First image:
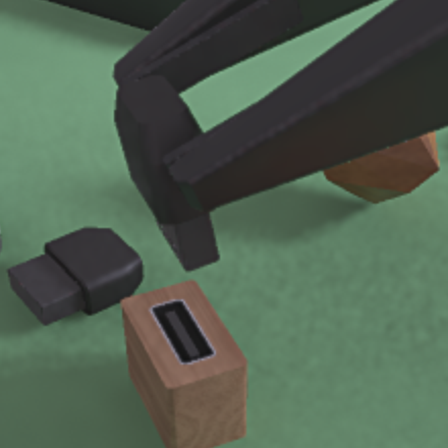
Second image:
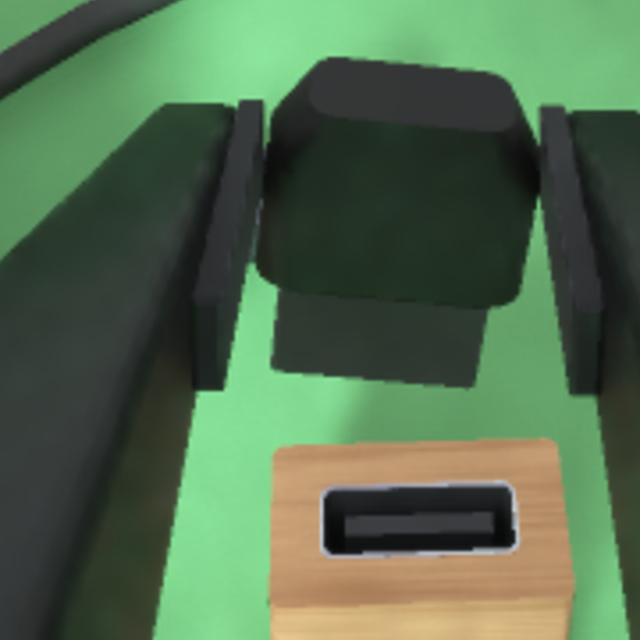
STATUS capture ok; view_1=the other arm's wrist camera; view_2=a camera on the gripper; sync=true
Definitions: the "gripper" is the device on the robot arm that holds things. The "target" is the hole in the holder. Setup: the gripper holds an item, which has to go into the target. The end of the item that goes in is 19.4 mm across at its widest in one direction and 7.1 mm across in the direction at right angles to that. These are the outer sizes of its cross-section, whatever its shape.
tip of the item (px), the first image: (187, 242)
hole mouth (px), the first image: (181, 330)
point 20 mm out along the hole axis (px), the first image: (178, 259)
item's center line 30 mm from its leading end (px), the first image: (151, 101)
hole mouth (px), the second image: (419, 519)
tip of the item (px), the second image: (373, 354)
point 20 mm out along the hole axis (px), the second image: (422, 399)
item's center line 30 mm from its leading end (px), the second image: (412, 98)
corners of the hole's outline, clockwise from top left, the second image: (324, 490), (510, 484), (516, 549), (324, 555)
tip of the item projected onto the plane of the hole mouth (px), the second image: (372, 524)
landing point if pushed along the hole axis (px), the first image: (192, 344)
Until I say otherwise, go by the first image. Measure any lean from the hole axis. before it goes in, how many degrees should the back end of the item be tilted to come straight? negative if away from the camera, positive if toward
+3°
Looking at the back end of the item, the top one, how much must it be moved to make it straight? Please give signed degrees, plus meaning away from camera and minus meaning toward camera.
-3°
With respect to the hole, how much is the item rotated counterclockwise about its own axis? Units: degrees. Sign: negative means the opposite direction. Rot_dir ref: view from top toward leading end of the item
-3
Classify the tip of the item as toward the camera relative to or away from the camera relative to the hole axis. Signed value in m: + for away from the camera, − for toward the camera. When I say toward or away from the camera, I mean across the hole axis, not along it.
-0.004
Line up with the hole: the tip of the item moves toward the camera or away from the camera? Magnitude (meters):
away, 0.004 m
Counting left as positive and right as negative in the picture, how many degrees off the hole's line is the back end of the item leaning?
10°
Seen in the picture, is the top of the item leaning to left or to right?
left
